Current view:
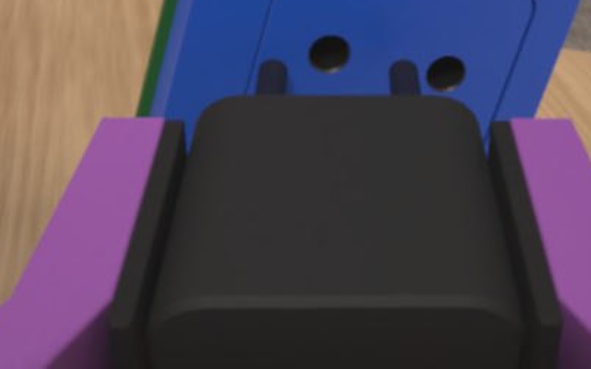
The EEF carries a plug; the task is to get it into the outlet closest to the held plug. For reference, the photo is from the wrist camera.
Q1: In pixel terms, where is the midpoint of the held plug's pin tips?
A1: (338, 69)
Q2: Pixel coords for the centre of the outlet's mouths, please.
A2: (388, 64)
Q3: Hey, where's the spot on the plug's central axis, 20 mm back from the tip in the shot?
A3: (337, 159)
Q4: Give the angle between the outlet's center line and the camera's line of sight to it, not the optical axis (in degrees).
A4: 32.0
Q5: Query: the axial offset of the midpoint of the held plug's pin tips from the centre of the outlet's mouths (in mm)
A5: 3
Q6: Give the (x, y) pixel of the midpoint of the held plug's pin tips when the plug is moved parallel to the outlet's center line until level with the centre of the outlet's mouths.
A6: (334, 59)
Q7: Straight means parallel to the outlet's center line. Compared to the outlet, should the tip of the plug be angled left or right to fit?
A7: Left.
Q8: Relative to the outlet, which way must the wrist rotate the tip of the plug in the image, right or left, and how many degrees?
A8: Left, 10.6 degrees
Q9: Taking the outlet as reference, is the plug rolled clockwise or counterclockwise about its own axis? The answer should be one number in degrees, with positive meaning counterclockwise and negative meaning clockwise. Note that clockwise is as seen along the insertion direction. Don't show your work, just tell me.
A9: 16.0
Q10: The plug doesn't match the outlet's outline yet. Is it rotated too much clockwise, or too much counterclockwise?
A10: It's rotated too much counterclockwise.
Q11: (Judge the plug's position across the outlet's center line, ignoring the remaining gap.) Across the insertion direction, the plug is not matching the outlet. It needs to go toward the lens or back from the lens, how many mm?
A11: Back from the lens, 4 mm.
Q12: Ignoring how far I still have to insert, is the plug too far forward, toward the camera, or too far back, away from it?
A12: It's too far forward.
